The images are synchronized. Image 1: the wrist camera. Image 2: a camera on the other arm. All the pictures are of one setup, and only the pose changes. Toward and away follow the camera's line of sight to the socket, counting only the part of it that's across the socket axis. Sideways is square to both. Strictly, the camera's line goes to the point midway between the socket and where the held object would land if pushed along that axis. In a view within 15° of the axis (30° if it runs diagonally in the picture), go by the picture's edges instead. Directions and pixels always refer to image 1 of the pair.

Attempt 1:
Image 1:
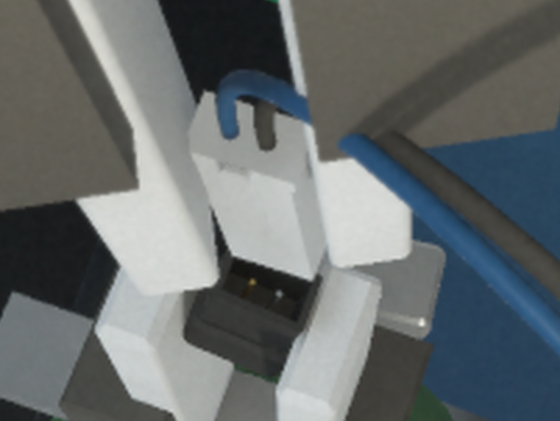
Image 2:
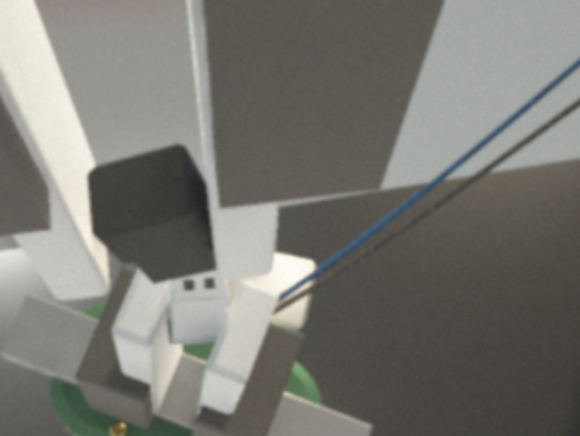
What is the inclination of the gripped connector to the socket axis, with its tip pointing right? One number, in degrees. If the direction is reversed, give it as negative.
19
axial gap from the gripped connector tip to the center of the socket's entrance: 11.6 mm

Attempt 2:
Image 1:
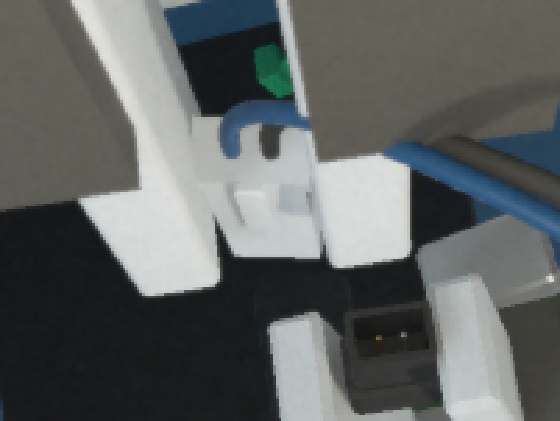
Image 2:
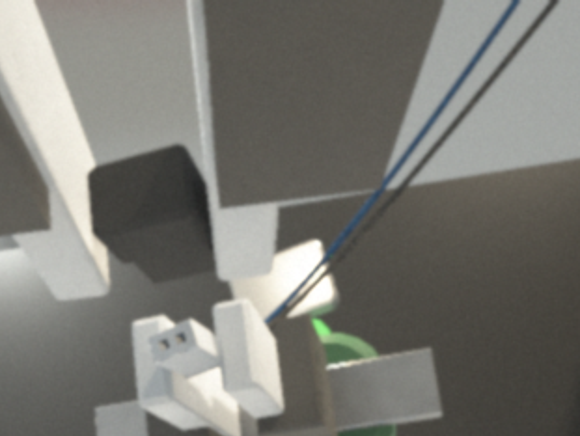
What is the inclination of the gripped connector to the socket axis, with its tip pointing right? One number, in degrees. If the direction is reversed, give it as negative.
0
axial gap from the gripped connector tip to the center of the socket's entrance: 29.9 mm

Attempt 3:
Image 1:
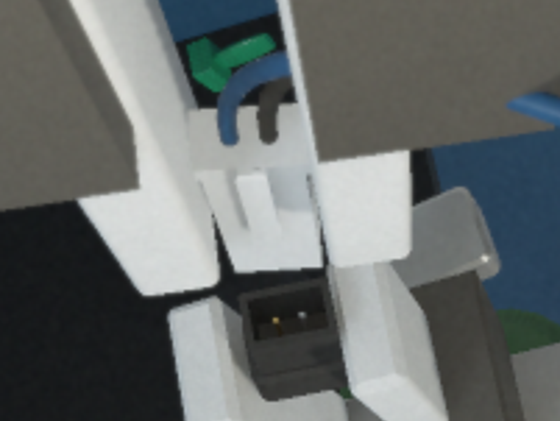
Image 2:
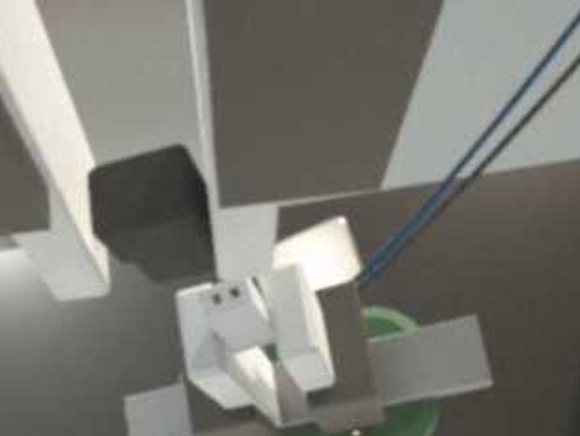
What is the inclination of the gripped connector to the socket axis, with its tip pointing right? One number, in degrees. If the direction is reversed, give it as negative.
-1
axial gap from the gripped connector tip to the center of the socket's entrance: 22.7 mm

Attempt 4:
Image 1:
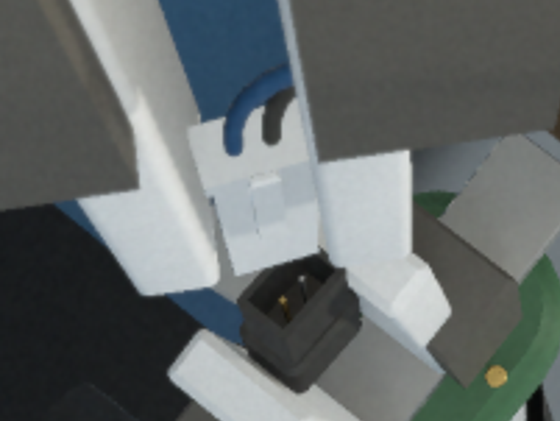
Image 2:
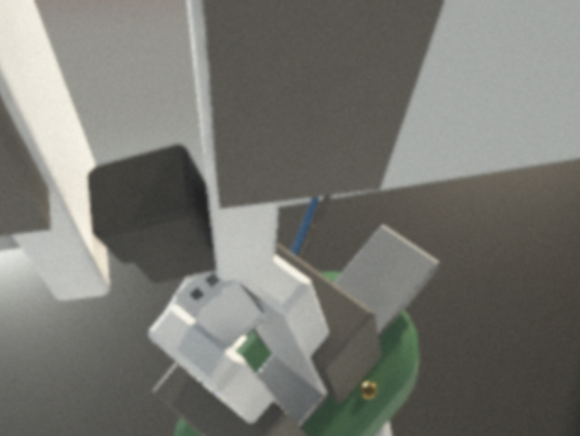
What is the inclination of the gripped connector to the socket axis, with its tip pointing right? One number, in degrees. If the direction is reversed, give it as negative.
-2
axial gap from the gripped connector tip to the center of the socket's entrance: 11.7 mm

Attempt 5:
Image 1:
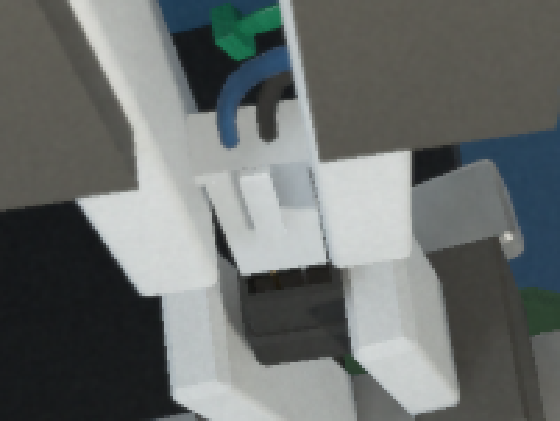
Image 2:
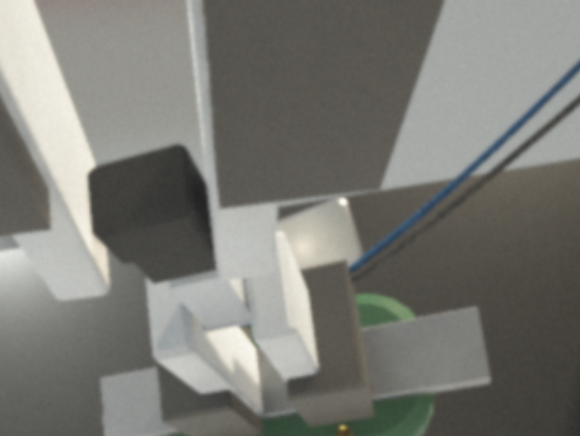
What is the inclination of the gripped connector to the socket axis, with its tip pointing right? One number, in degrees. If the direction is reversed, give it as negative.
0
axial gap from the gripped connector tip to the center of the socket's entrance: 6.1 mm

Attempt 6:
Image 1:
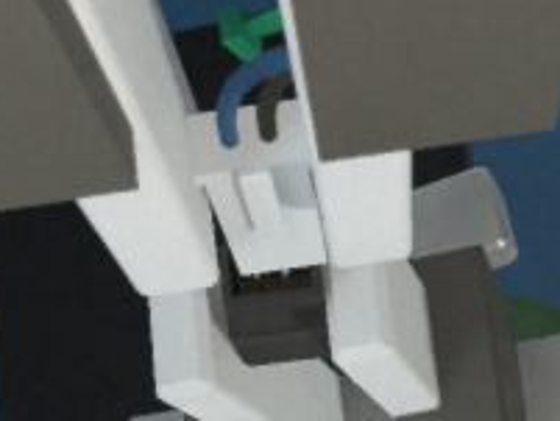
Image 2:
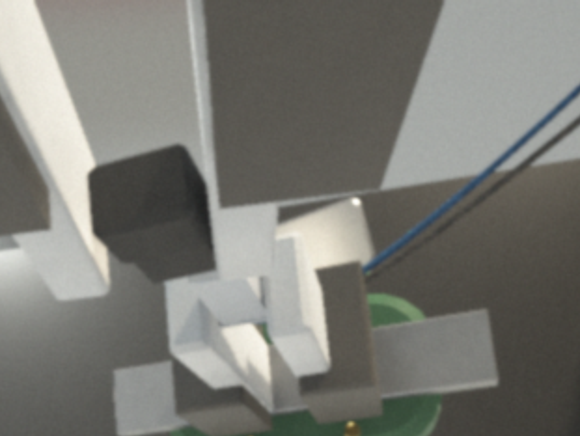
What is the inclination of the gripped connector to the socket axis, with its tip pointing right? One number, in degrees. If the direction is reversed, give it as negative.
0
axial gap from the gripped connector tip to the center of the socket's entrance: 10.5 mm
